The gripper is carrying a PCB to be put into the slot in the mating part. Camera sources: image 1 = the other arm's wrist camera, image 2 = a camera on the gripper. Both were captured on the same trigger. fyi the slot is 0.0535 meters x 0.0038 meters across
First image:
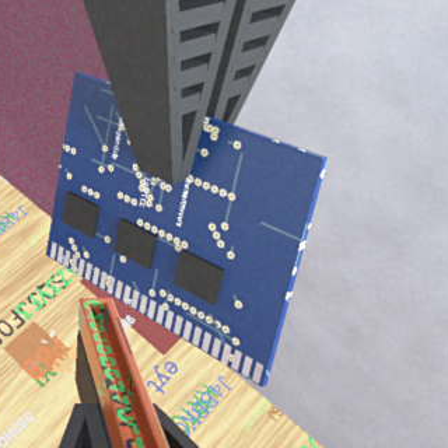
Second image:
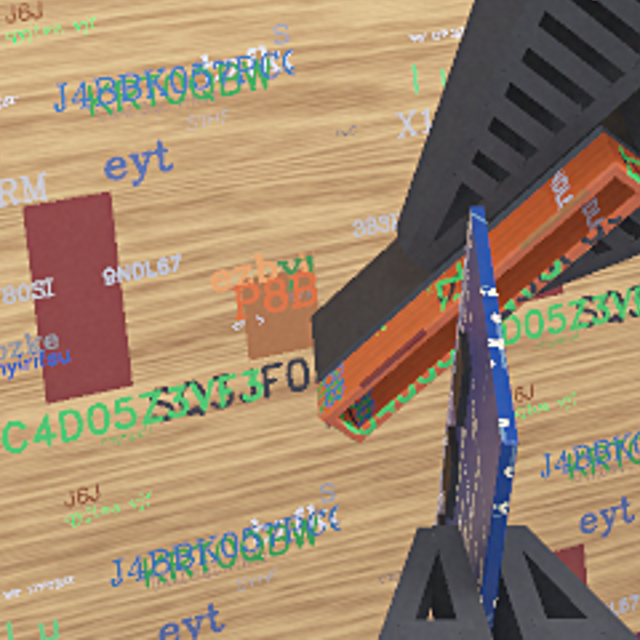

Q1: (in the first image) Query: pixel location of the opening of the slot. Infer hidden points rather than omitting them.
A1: [123, 375]

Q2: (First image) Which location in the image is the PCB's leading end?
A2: [142, 312]

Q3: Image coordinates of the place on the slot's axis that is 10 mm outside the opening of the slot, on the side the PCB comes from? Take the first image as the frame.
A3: [126, 331]

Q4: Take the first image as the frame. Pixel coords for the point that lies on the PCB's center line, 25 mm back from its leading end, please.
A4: [166, 193]

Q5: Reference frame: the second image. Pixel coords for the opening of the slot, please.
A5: [479, 312]

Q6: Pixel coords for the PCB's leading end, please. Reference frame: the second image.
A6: [457, 376]

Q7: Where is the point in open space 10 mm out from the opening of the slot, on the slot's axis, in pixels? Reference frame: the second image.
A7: [492, 363]

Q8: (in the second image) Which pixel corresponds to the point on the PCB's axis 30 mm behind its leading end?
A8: [475, 554]

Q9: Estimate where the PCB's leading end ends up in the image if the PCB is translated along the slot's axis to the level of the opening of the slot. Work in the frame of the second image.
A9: [444, 313]

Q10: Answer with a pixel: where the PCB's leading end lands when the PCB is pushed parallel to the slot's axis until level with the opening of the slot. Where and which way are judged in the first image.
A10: [137, 366]

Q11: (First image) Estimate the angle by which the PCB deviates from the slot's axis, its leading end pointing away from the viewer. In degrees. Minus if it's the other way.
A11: -2

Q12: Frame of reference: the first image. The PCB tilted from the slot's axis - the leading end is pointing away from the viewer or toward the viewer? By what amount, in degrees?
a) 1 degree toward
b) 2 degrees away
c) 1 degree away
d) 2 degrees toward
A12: d

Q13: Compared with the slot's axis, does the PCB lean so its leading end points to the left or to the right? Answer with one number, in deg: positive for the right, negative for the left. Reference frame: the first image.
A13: -6

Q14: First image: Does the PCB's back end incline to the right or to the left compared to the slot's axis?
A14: right

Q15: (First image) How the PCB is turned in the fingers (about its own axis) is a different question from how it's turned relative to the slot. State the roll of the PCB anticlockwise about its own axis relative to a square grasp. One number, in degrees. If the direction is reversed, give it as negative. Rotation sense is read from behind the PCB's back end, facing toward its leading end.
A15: 0

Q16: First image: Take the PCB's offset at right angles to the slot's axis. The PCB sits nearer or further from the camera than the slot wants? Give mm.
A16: Further, 3.9 mm.

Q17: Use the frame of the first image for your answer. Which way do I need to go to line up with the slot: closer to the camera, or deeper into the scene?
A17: Closer to the camera.

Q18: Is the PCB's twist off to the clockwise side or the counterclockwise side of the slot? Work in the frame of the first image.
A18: counterclockwise

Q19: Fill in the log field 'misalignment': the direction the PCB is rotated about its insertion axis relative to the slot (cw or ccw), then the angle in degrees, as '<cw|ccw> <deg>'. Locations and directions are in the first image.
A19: ccw 38

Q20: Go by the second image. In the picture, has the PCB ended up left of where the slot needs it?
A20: Yes

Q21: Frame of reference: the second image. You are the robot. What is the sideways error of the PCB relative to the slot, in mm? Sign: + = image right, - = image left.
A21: -4.6 mm

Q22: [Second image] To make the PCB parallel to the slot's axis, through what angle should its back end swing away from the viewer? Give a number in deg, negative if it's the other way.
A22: 5

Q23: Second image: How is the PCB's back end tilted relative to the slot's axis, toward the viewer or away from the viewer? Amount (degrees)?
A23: toward, 5 degrees
